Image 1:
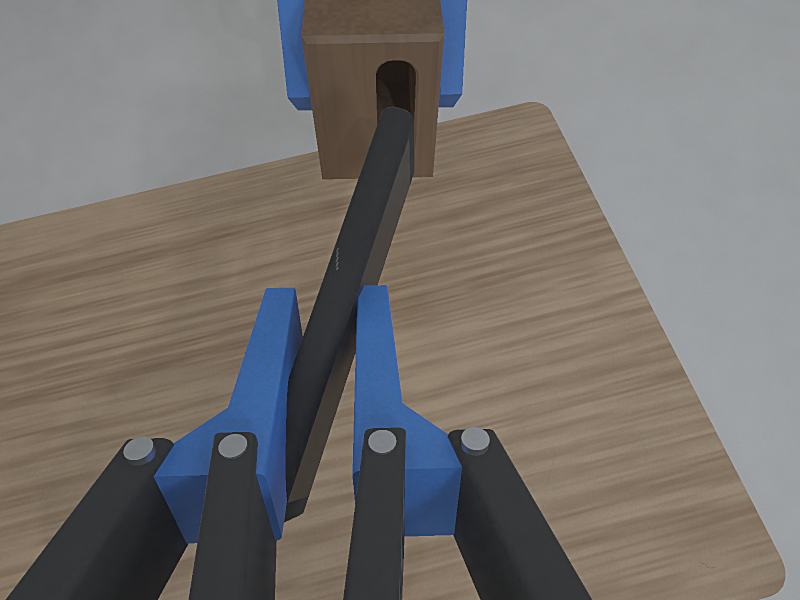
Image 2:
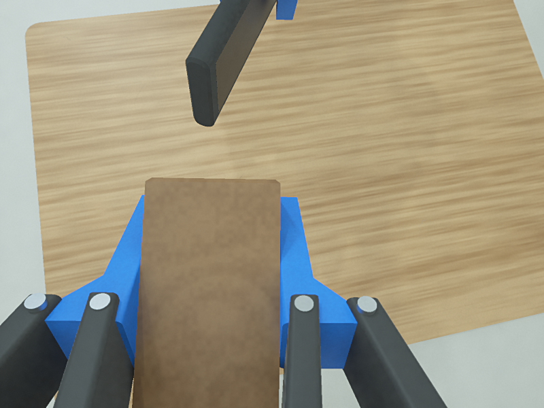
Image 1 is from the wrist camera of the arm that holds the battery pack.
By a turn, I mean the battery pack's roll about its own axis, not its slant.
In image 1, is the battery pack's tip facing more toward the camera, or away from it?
away

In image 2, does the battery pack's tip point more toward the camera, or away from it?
toward

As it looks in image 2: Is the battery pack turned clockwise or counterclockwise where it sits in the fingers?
clockwise

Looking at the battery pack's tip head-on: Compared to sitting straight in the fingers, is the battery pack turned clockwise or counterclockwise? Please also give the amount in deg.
clockwise, 3°

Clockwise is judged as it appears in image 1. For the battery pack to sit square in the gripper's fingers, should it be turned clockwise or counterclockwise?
clockwise

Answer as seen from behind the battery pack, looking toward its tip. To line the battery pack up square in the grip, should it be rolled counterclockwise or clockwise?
clockwise
